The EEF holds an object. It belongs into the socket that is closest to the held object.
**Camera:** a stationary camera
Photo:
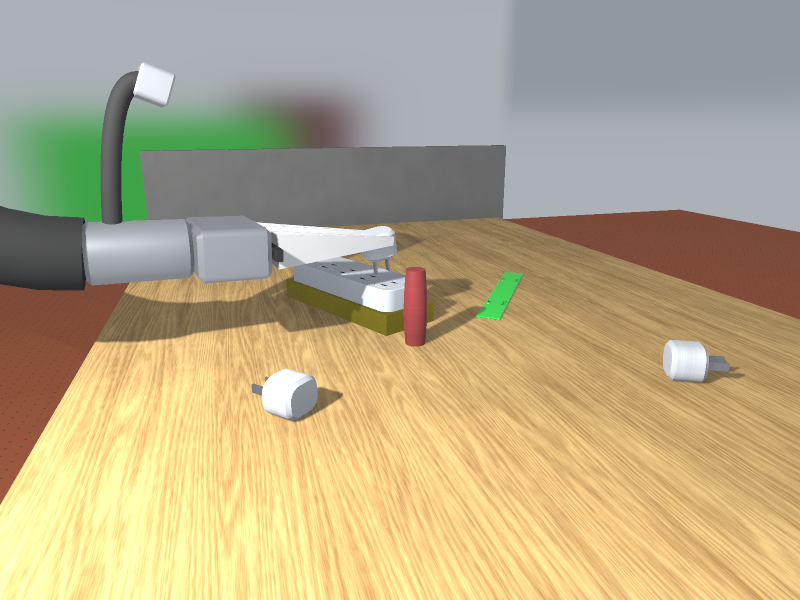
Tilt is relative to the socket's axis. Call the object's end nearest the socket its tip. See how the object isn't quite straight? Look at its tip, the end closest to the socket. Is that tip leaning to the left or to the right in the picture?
Right
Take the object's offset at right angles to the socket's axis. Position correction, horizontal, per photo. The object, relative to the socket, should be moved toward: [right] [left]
Right
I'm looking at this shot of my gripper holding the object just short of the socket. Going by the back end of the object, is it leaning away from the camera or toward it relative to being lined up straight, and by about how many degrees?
Toward the camera, 8°
